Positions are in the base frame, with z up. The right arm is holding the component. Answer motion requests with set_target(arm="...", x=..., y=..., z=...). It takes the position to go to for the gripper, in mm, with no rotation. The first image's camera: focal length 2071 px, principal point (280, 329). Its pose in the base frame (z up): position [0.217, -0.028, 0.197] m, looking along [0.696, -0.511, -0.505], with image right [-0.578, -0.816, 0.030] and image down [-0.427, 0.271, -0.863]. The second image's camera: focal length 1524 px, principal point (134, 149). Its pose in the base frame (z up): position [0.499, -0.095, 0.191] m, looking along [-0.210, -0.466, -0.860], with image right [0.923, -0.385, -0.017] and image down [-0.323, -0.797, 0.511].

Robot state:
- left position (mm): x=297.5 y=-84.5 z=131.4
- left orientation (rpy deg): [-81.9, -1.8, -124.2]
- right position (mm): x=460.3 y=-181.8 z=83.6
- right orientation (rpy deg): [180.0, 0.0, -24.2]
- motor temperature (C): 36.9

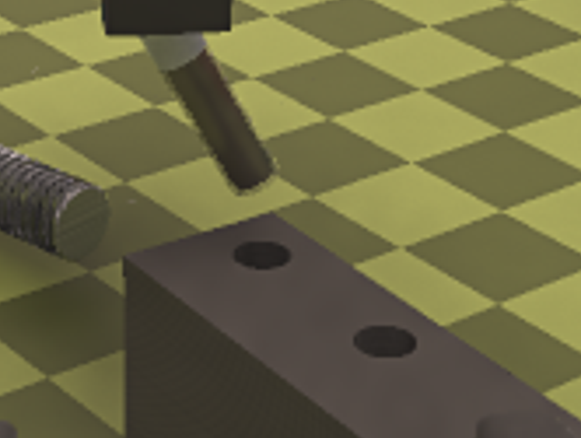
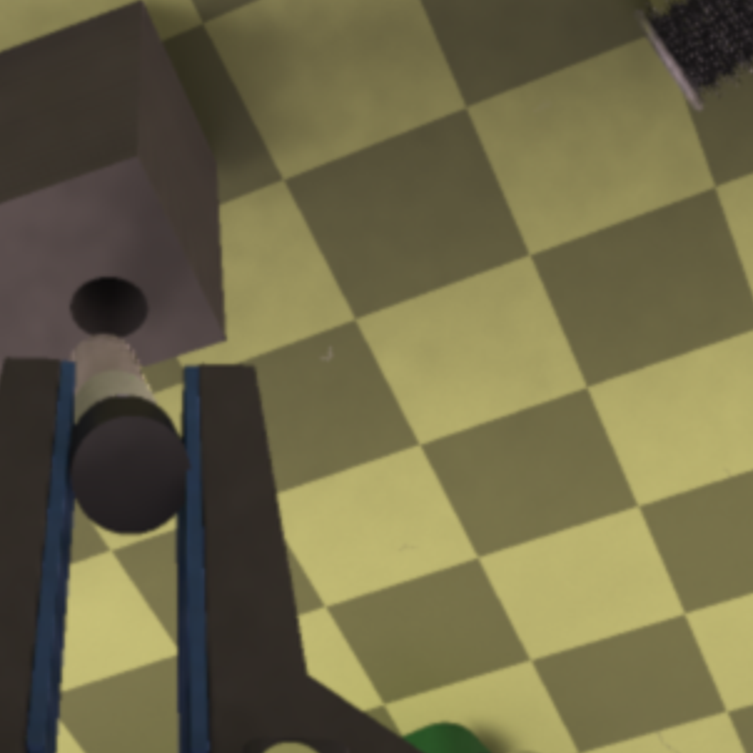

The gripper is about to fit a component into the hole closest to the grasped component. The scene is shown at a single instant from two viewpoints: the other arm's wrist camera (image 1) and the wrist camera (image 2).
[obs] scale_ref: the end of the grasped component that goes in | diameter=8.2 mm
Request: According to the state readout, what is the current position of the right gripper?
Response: x=460.3 y=-181.8 z=83.6
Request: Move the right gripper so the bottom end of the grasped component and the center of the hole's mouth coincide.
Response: set_target(arm="right", x=460.1, y=-183.0, z=70.6)
